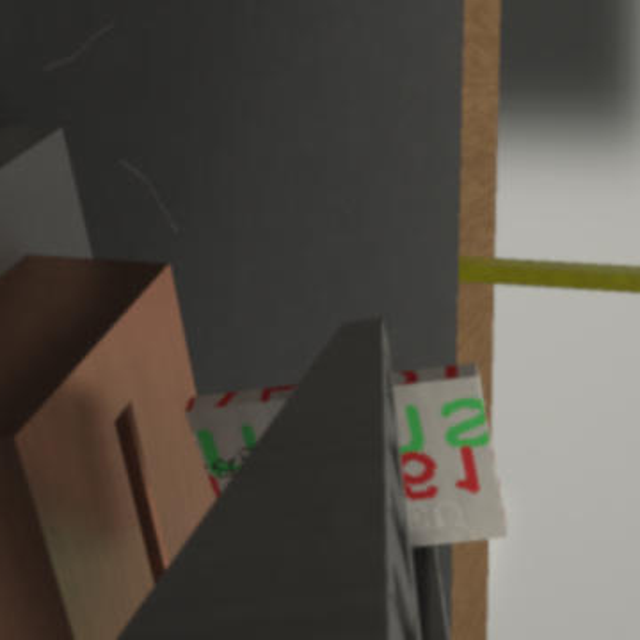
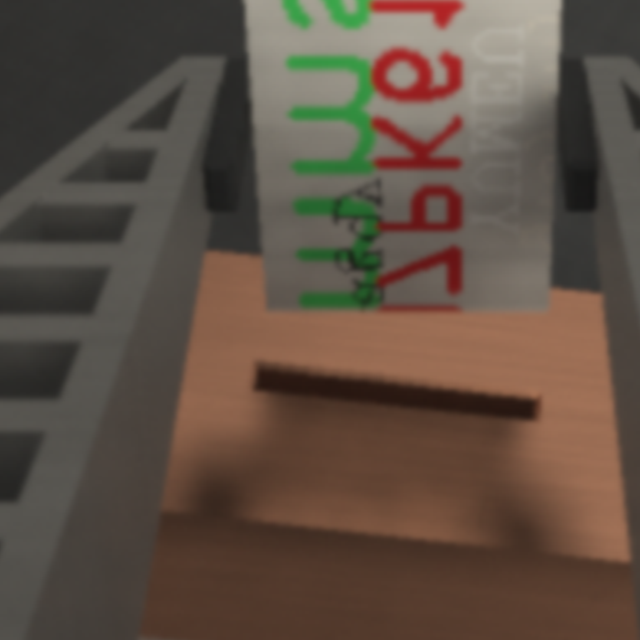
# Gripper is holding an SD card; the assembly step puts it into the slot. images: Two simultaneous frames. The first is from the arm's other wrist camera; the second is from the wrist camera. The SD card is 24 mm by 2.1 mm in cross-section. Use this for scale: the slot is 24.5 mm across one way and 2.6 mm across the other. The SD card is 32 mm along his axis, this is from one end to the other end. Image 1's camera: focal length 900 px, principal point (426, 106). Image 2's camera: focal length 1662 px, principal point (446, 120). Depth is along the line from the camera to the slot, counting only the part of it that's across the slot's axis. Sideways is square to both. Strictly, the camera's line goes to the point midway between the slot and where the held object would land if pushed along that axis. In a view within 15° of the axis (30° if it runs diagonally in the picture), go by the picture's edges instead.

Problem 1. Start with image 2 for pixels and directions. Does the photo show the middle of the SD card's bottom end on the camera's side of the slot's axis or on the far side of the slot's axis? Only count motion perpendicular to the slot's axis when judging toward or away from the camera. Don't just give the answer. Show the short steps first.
Image 2: leading end at (407, 306), slot at (395, 391)
Image 1: leading end at (214, 484), slot at (144, 501)
Let g be the gap along the axis, d the offset away from image 2's camera, and s the offset to the right in image 2
s ≈ 0.3 mm
In image 2 it looks 7.2 mm out along the axis: 0.63 g + 0.77 d = 7.2
In image 1 it looks 7.3 mm out along the axis: 0.89 g + 0.3 d + 0.35 s = 7.3
Solving: g = 6.8 mm, d = 3.8 mm
Answer: far side

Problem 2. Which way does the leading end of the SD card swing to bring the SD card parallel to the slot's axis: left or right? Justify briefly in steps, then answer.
Leading end at (407, 306)
20 mm back along its center line: (404, 104)
If it were straight, that would be at (425, 133)
The difference has a component of 24.3 px left
At about 12.73 px/mm, that's 24.3 / 12.73 = 1.9 mm
Its tail end leans asin(1.9 / 20) = 5° that way, so its leading end points right
Answer: left

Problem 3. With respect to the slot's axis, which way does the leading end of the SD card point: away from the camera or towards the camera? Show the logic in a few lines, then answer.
Leading end at (407, 306)
20 mm back along its center line: (404, 104)
If it were straight, that would be at (425, 133)
The difference has a component of 31.8 px away from the camera
At about 8.35 px/mm, that's 31.8 / 8.35 = 3.8 mm
Its tail end leans asin(3.8 / 20) = 11° that way, so its leading end points towards the camera
Answer: towards

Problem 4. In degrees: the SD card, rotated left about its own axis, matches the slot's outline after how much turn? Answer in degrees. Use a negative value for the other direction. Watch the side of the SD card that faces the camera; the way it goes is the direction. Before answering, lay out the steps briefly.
Across its leading end, its midline runs from (267, 306) to (548, 306)
Matched to the slot, that would run from (268, 301) to (548, 311)
So it's rolled about 4° right
Answer: 4
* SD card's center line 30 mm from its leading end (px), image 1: (475, 455)
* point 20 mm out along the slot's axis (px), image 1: (313, 523)
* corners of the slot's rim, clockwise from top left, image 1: (129, 405), (168, 572), (158, 591), (116, 422)
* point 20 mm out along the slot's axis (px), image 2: (412, 229)
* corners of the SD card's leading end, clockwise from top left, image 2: (268, 299), (547, 299), (548, 313), (266, 313)
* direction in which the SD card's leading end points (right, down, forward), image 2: [0.00, 0.87, 0.50]
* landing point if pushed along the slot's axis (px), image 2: (402, 358)
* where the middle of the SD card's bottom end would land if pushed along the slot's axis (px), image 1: (160, 477)
